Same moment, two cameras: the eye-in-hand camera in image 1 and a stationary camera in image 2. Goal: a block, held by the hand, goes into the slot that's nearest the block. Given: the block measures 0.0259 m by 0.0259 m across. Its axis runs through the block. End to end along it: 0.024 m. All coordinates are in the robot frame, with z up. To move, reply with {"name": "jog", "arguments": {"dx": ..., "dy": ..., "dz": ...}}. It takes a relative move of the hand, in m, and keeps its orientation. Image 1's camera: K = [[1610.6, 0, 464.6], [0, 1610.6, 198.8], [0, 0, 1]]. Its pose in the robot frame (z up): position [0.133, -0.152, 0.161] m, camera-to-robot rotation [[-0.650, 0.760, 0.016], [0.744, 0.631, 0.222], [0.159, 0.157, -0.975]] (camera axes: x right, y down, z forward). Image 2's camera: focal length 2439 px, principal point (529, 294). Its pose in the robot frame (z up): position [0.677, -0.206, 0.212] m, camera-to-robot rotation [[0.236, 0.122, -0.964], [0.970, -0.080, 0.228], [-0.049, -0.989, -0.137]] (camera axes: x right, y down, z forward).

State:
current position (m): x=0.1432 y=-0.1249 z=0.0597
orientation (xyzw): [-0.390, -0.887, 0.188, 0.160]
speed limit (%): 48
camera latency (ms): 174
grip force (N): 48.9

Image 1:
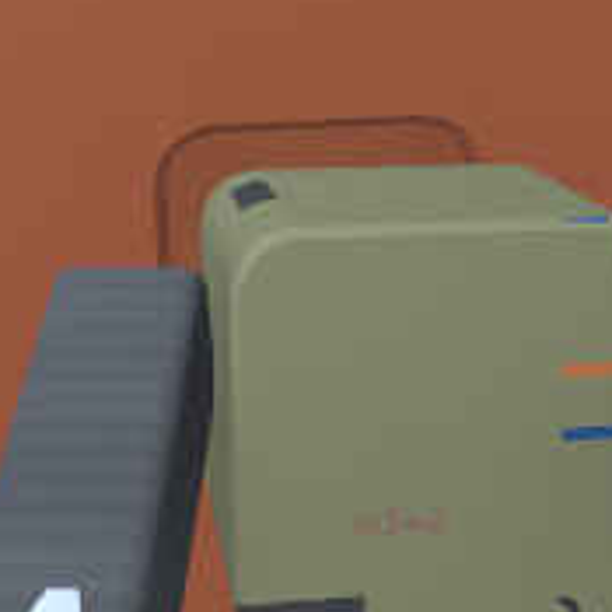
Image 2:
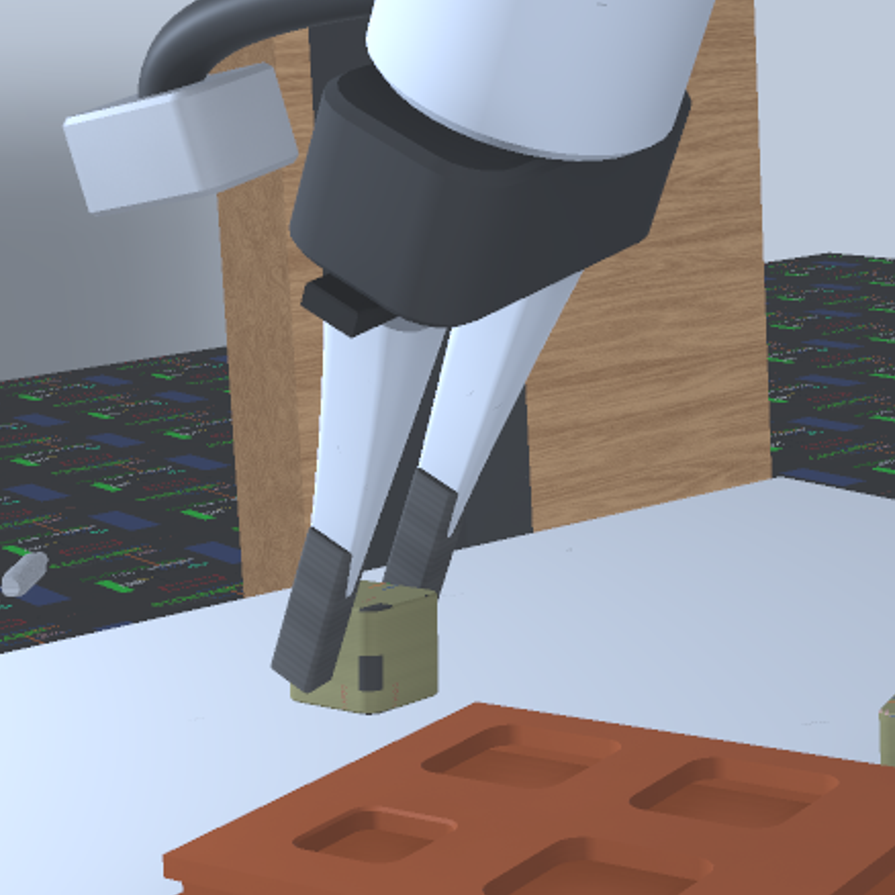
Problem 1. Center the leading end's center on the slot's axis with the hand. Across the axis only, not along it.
{"name": "jog", "arguments": {"dx": 0.0029, "dy": 0.0001, "dz": 0.0000}}
